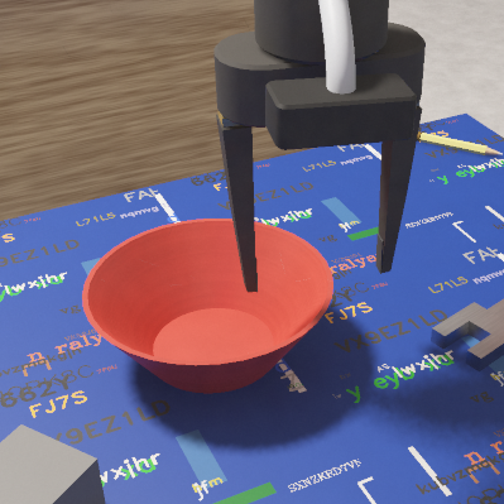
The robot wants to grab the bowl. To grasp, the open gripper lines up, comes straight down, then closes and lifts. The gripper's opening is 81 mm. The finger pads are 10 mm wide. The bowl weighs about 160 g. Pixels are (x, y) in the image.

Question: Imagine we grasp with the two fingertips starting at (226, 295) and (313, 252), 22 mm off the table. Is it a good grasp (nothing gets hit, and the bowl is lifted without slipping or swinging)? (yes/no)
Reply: no
